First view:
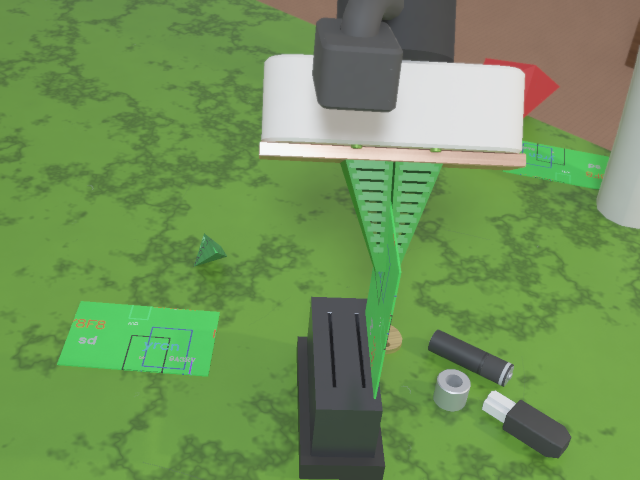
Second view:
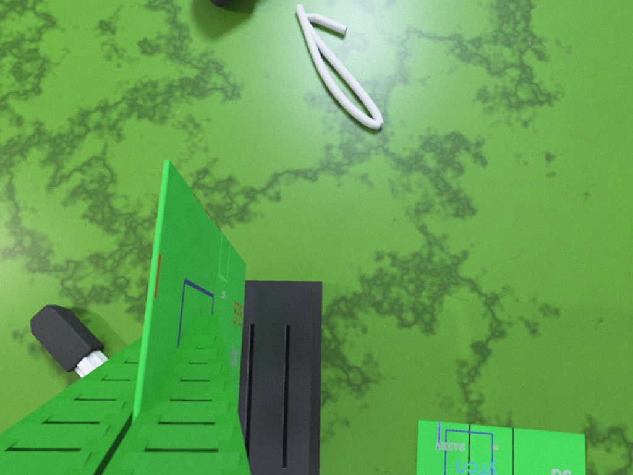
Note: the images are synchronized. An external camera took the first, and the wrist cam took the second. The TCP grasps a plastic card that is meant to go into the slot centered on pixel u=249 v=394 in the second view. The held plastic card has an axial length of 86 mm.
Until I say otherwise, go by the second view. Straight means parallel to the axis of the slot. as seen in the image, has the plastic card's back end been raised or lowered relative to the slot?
it's been raised.
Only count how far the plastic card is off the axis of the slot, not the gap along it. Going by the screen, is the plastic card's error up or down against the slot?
The error is up on the screen.
